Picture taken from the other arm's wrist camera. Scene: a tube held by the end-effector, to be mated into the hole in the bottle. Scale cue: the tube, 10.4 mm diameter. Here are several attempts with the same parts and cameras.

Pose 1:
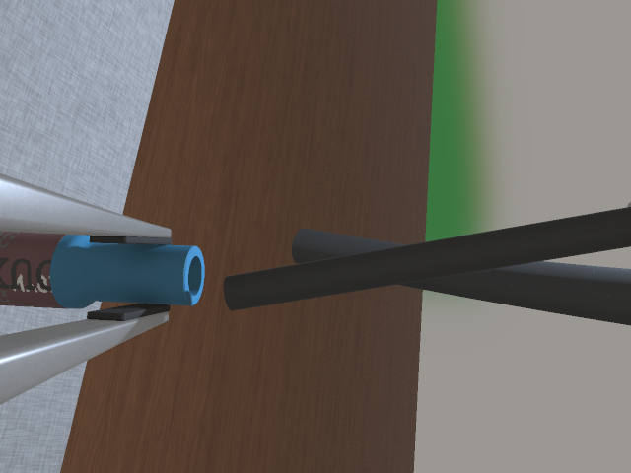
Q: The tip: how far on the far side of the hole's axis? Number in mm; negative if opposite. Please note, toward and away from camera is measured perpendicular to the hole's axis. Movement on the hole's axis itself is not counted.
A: -1.6
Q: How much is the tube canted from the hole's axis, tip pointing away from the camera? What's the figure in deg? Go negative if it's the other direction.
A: 3

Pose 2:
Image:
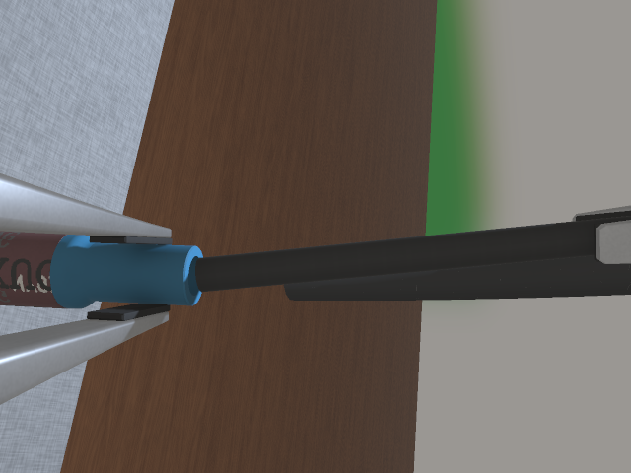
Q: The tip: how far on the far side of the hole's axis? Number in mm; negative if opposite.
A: 2.3
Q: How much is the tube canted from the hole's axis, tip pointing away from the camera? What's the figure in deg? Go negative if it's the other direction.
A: -2

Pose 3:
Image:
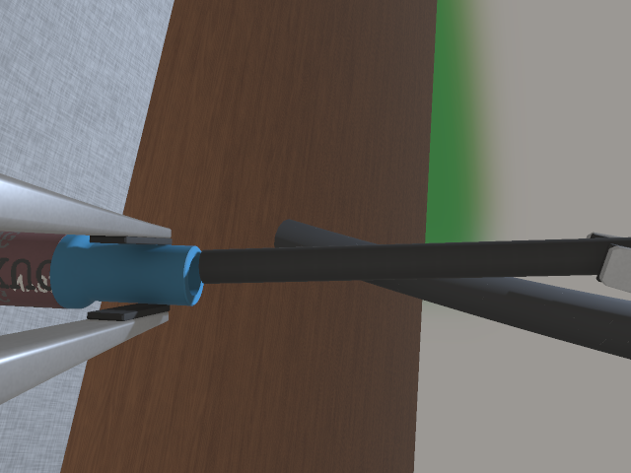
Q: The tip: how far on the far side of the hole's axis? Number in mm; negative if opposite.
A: 2.6
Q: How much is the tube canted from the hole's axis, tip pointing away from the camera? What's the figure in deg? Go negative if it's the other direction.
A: 0

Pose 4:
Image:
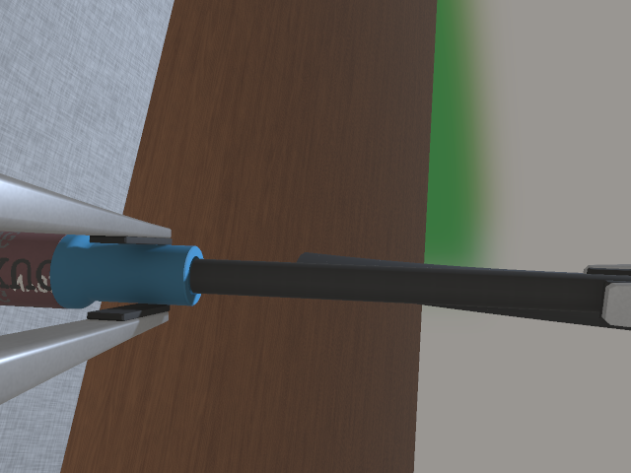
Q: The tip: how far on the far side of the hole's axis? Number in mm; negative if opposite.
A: 0.0
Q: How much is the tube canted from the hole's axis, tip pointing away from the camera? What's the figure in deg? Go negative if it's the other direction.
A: 0

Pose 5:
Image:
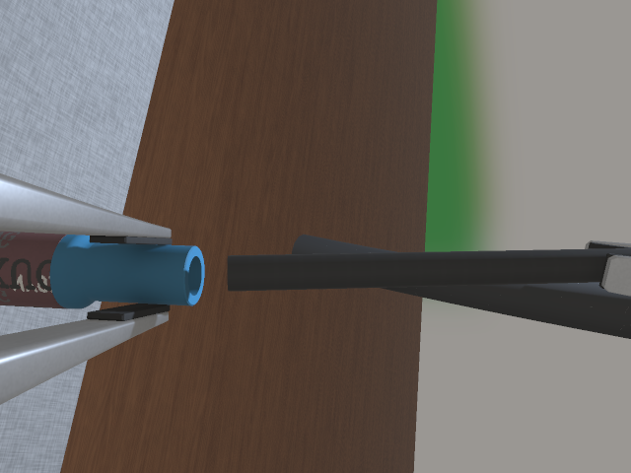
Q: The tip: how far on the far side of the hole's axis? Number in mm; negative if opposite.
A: -4.3
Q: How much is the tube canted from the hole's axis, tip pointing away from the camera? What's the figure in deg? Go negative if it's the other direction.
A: -13

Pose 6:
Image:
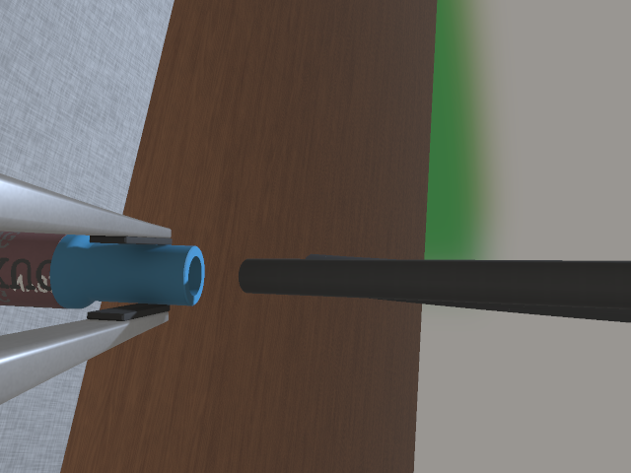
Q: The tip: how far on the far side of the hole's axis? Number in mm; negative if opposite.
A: 2.3
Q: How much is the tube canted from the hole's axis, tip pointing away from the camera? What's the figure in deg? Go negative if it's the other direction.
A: 21

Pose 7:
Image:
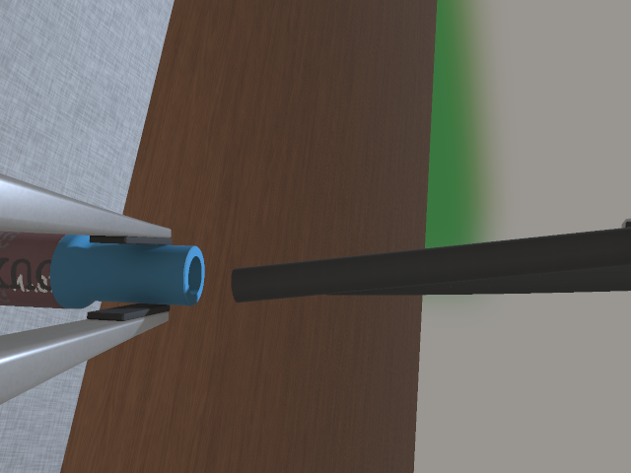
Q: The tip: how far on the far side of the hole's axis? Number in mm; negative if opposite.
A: 2.8
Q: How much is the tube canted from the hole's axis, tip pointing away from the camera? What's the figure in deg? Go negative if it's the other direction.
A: 2

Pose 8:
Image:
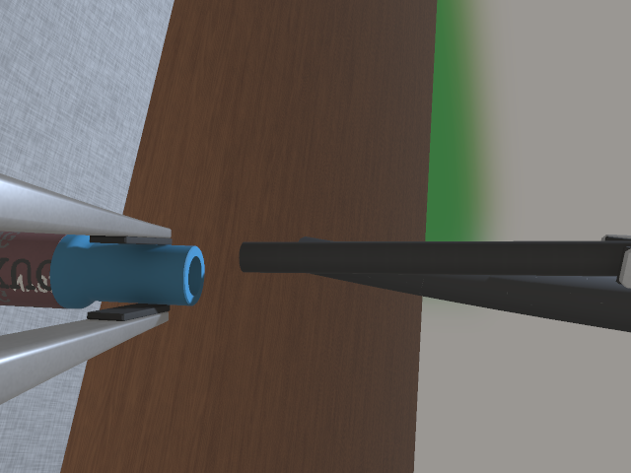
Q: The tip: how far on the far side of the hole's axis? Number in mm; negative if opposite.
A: 22.1
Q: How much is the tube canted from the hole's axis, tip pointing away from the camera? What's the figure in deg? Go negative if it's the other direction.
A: 6
